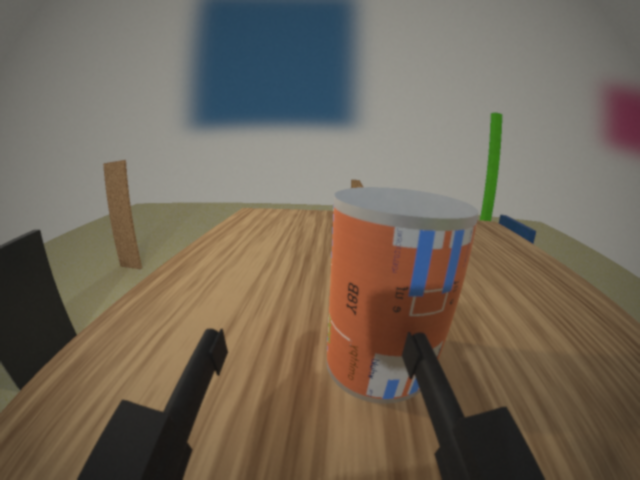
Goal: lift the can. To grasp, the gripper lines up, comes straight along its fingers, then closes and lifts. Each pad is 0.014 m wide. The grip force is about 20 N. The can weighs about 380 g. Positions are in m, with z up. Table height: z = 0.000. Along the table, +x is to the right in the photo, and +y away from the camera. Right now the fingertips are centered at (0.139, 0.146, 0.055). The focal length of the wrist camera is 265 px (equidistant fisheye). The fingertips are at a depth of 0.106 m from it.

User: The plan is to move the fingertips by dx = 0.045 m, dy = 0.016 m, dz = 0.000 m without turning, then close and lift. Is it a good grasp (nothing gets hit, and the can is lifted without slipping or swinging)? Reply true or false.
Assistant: false
